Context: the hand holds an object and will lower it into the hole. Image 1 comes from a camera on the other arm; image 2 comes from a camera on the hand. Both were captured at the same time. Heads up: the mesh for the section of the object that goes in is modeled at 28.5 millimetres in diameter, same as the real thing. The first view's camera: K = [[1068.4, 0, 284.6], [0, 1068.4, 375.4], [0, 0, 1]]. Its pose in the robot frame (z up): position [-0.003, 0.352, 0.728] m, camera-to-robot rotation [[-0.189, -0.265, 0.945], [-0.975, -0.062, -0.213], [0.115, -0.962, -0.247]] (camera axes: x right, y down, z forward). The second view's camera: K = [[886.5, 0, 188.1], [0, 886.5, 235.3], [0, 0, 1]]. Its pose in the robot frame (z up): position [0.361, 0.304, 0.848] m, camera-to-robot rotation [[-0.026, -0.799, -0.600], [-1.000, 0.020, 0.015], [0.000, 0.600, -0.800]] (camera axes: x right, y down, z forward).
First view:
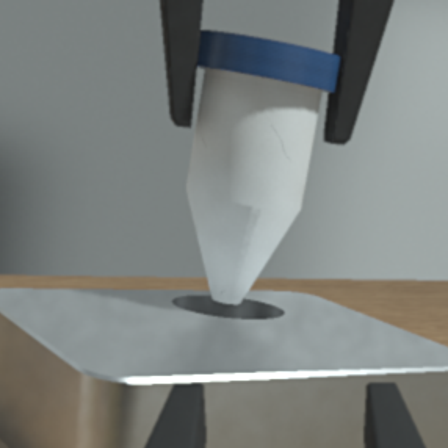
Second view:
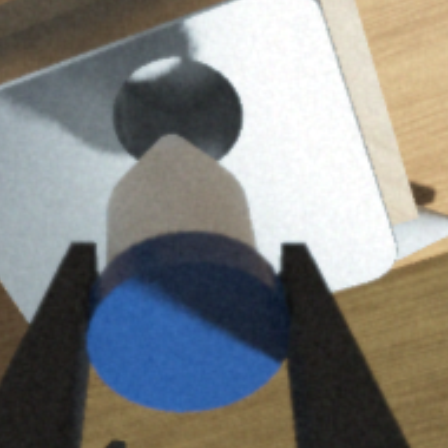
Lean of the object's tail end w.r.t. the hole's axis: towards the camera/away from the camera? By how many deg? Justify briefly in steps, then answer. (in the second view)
Tip at [171, 148]
50 mm back along its center line: [185, 293]
If it were straight, that would be at [167, 294]
The difference has a component of 1.1 px towards the camera
At about 4.26 px/mm, that's 1.1 / 4.26 = 0.3 mm
Its tail end leans asin(0.3 / 50) = 0° that way
=> 0 degrees

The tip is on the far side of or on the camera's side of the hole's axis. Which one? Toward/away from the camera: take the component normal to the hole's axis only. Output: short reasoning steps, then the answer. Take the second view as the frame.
The second view: tip at [171, 148], hole at [178, 118]
The first view: tip at [226, 300], hole at [228, 306]
Let g be the gap along the axis, d the offset away from the second view's camera, and s the offset to the right in the second view
s ≈ -1.4 mm
In the second view it looks 6.6 mm out along the axis: 0.49 g + 0.87 d + 0.01 s = 6.6
In the first view it looks 1.4 mm out along the axis: 0.98 g - 0.19 d + 0.02 s = 1.4
Solving: g = 2.6 mm, d = 6.1 mm
=> Far side

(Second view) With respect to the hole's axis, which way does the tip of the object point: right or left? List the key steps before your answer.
Tip at [171, 148]
50 mm back along its center line: [185, 293]
If it were straight, that would be at [167, 294]
The difference has a component of 18.4 px right
At about 5.61 px/mm, that's 18.4 / 5.61 = 3.3 mm
Its tail end leans asin(3.3 / 50) = 4° that way, so its tip points left
=> Left
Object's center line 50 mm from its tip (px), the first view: [260, 98]
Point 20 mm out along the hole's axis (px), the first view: [236, 229]
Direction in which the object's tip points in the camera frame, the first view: [-0.18, 0.96, 0.23]
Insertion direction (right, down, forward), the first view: [-0.11, 0.96, 0.25]
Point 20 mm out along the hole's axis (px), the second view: [177, 167]
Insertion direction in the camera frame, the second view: [0.00, -0.60, 0.80]
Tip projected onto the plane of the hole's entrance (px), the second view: [171, 142]
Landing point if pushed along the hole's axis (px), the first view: [225, 311]

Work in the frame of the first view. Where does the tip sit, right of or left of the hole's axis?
Left

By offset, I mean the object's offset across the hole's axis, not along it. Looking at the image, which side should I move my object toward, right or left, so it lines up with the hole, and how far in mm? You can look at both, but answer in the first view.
Right, 0.7 mm

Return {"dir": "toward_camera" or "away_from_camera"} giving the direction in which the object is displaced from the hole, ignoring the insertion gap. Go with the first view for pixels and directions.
{"dir": "toward_camera"}

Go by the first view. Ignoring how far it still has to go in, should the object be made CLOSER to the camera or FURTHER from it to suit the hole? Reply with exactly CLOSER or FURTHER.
FURTHER
